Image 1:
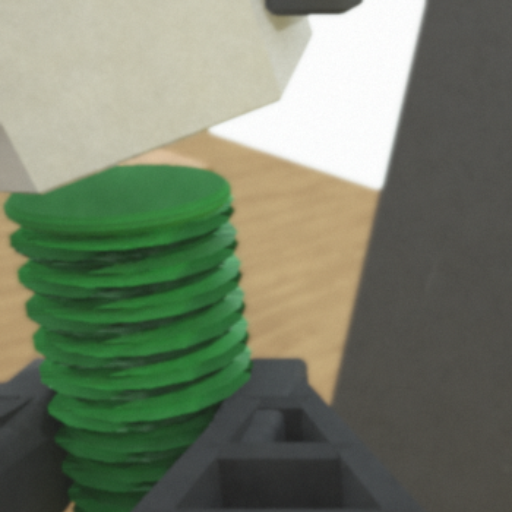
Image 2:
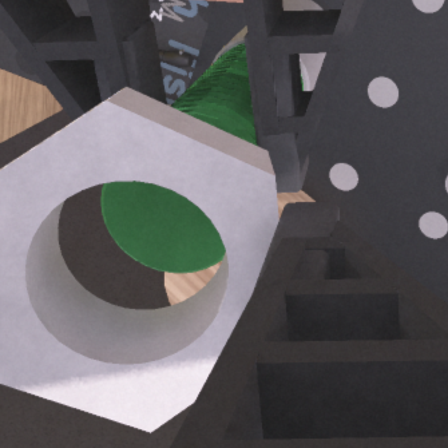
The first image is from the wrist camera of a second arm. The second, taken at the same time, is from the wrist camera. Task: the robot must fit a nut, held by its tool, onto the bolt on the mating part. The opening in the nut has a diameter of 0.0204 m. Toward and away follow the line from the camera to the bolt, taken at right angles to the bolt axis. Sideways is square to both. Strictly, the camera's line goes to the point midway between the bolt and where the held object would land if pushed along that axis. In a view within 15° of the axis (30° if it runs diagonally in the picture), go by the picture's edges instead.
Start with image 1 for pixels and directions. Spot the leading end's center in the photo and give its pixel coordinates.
[123, 107]
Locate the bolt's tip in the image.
[120, 187]
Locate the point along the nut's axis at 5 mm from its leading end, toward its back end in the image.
[97, 50]
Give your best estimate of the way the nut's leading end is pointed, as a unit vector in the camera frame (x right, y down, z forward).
[0.22, 0.81, 0.55]
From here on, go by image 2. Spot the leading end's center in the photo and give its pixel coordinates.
[145, 233]
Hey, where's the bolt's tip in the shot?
[172, 211]
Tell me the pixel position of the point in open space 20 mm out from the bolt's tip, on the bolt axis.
[123, 281]
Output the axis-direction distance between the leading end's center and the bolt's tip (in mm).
7.0
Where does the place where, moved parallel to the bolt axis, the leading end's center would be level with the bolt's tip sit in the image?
[160, 211]
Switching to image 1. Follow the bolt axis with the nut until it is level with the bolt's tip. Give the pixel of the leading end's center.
[136, 187]
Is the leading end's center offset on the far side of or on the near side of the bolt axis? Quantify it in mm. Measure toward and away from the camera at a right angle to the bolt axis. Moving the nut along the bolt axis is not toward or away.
0.6 mm to the near side
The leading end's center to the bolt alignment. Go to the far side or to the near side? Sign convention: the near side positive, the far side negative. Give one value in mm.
-0.6
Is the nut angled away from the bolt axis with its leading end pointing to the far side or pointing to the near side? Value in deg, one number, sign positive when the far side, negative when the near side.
4
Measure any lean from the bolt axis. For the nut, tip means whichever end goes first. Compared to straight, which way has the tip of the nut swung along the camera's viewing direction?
Away from the camera
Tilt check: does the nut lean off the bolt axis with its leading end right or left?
right
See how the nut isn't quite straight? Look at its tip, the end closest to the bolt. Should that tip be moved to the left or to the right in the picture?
Left
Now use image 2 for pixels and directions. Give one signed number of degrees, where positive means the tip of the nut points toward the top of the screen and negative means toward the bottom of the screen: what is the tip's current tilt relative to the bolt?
-9
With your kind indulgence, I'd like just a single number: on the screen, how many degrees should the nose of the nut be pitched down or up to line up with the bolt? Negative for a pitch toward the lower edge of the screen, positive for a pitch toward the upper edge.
+9°
